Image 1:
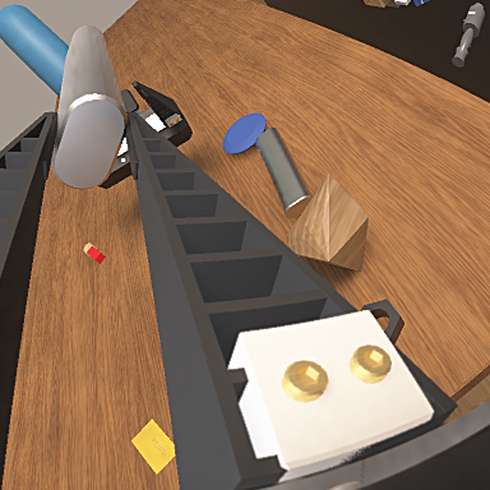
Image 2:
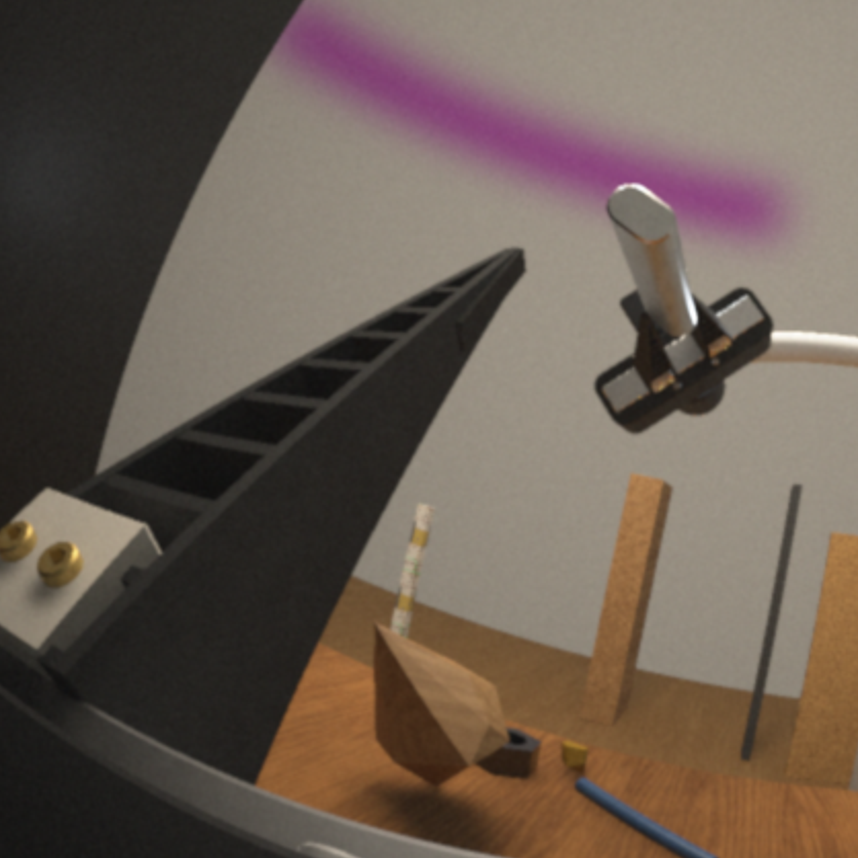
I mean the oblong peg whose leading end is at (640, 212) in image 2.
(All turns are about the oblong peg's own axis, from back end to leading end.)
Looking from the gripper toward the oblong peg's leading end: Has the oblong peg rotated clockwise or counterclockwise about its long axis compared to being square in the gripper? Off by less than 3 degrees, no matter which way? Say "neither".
Clockwise
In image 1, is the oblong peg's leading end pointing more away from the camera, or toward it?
Away
